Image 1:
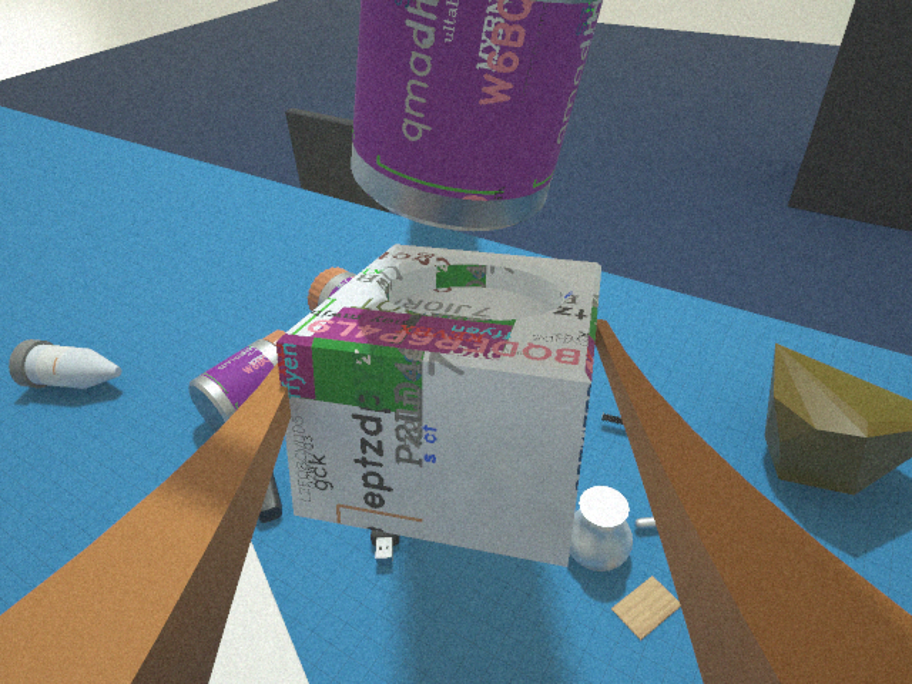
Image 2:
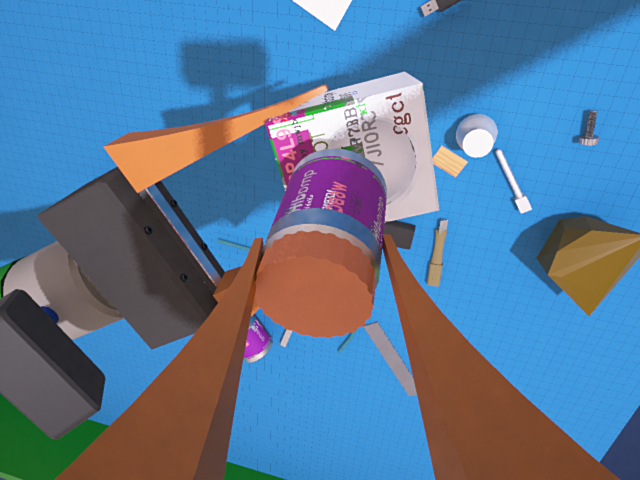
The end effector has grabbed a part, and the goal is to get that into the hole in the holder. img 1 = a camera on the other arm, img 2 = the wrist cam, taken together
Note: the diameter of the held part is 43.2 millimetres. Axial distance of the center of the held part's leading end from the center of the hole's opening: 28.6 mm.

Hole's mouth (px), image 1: (474, 283)
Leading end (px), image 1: (448, 184)
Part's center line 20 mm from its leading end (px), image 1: (464, 93)
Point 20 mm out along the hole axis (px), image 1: (476, 208)
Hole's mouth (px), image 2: (370, 167)
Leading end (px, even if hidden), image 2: (338, 189)
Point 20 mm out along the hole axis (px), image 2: (374, 180)
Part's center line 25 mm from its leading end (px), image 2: (329, 225)
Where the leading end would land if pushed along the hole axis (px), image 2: (335, 169)
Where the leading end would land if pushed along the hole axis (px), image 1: (446, 304)
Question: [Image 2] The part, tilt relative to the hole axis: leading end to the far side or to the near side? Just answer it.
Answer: Near side
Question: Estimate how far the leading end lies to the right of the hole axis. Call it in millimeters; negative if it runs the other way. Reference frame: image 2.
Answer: -17
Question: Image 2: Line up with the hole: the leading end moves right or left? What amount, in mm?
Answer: 17 mm right
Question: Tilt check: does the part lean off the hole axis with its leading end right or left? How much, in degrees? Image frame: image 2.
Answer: 13° right
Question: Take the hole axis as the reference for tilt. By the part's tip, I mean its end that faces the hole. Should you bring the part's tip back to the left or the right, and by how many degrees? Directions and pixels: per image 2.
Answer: The left, 13°
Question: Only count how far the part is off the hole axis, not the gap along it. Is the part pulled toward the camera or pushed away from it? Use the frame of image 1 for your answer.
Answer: pulled
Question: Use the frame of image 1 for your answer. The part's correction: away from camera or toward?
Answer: Away from the camera.
